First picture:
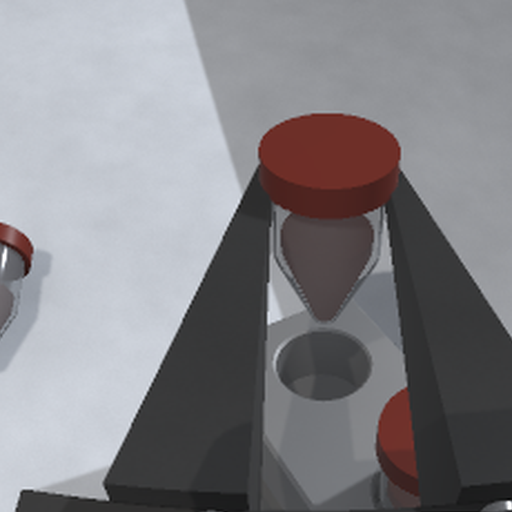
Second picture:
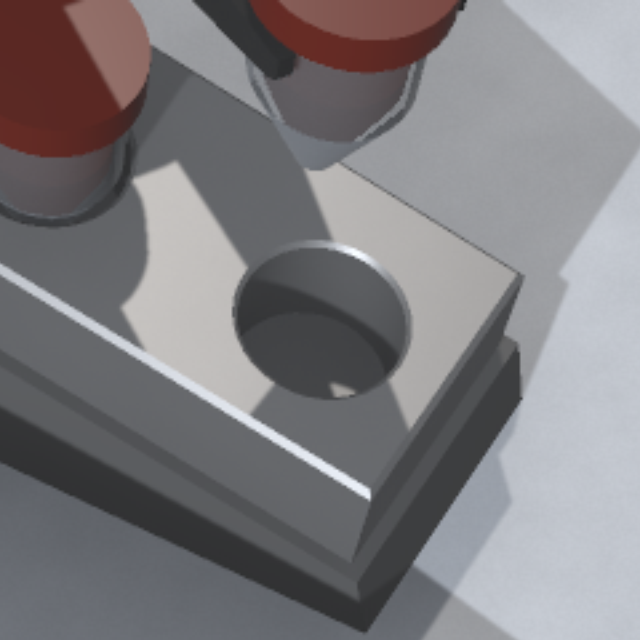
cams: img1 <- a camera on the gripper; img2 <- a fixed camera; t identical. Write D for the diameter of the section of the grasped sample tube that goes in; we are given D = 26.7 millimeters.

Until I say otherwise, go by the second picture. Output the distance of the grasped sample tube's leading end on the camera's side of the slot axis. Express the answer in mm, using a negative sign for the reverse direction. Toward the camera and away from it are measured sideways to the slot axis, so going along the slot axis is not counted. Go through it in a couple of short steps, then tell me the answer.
The second picture: tip at (314, 153), slot at (323, 319)
The first picture: tip at (324, 315), slot at (322, 362)
Let g be the gap along the axis, d the offset away from the second picture's camera, and s the offset to the right in the second picture
s ≈ -7.4 mm
In the second picture it looks 25.3 mm out along the axis: 0.5 g + 0.86 d + 0.01 s = 25.3
In the first picture it looks 12.9 mm out along the axis: 0.64 g - 0.6 d + 0.47 s = 12.9
Solving: g = 34.5 mm, d = 9.5 mm
So: -9.5
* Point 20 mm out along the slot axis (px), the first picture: (324, 320)
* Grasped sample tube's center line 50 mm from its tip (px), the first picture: (329, 163)
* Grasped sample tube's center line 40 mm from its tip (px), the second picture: (346, 4)
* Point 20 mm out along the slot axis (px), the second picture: (337, 259)
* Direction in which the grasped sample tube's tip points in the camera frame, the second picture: [-0.26, 0.33, 0.91]
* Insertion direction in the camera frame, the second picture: [-0.26, 0.33, 0.91]
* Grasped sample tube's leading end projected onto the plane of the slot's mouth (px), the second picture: (291, 261)
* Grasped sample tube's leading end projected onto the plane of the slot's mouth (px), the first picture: (321, 392)
